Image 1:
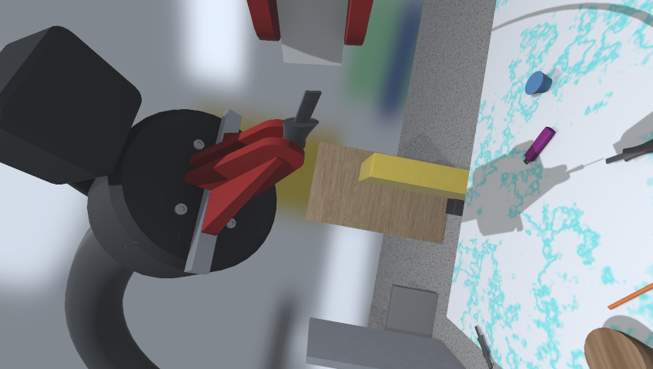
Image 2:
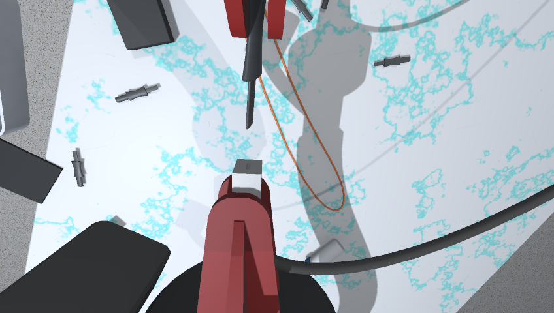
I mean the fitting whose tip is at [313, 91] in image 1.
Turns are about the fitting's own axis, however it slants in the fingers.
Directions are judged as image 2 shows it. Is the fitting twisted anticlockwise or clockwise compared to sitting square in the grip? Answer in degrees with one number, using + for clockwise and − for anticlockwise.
15
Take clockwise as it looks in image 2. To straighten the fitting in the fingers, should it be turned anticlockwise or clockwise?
anticlockwise
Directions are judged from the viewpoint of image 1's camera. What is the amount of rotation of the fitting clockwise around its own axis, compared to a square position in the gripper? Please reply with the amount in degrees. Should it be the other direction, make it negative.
-15
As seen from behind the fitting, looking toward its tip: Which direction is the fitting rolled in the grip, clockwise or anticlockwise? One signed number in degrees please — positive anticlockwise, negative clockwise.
-15
